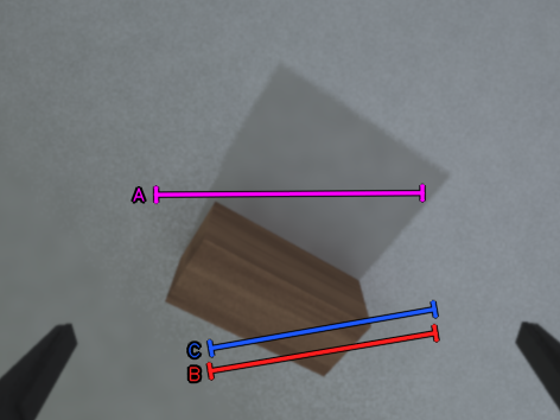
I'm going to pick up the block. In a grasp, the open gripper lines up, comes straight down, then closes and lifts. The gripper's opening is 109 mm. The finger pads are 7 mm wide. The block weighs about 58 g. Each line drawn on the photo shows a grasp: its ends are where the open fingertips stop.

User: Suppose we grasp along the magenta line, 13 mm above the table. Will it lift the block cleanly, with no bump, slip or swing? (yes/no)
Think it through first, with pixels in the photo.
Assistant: Open fingertips: (156, 194) and (422, 193)
Way in: clear.
Between the pads: nothing. They close 5 mm to the side of it.
Answer: no
